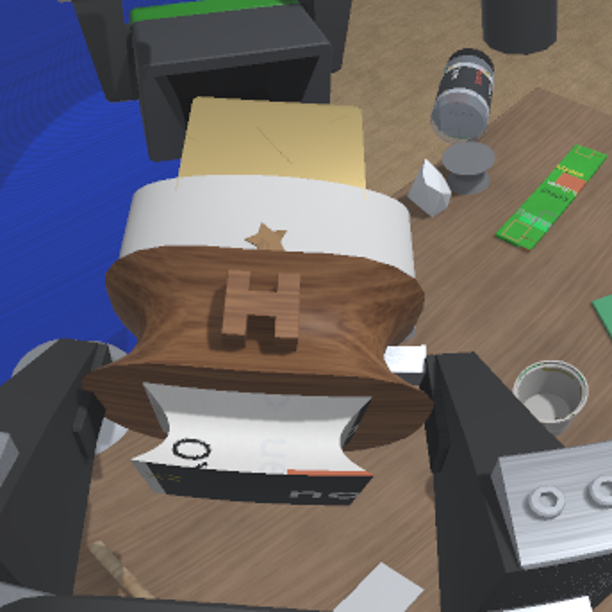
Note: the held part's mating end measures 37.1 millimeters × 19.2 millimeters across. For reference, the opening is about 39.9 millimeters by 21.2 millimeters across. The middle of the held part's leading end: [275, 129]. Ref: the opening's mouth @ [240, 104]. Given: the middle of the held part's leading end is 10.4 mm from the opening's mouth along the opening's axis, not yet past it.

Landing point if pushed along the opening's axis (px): [264, 105]
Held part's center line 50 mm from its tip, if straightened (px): [354, 283]
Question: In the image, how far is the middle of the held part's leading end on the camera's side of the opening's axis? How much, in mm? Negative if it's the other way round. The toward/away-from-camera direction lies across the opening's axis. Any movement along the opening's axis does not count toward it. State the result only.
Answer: -3.3
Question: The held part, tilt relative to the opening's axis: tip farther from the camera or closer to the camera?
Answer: Closer
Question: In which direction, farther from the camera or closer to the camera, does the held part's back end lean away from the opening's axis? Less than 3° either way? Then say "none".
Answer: Farther
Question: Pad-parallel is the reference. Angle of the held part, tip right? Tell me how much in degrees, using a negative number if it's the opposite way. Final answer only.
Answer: 0
